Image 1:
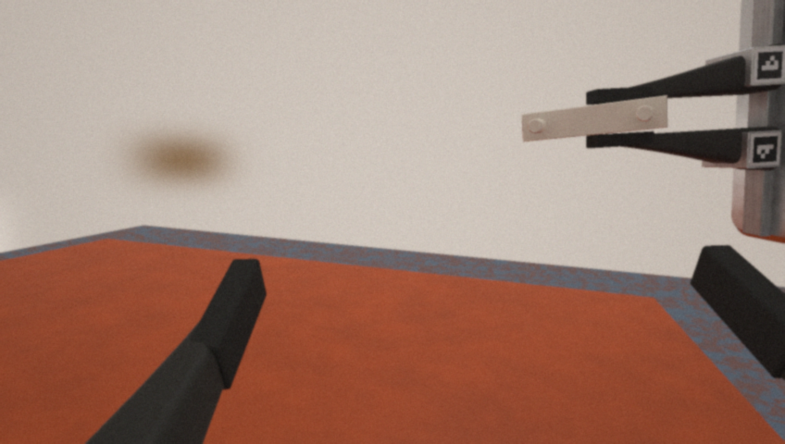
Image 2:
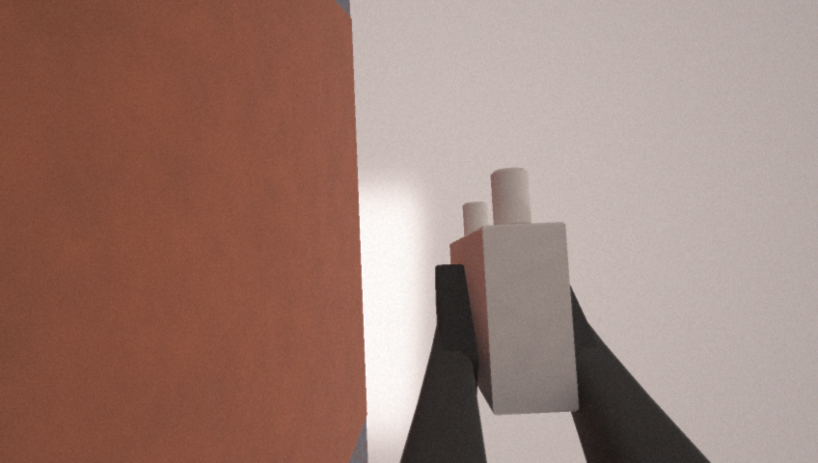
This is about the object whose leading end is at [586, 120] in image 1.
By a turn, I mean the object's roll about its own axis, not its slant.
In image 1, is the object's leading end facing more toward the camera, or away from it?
Toward
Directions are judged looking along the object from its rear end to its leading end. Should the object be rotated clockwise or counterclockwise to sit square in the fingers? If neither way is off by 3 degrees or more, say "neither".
neither
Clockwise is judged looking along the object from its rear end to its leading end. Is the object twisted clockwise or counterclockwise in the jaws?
Clockwise
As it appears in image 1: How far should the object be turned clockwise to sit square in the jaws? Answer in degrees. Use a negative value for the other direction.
2
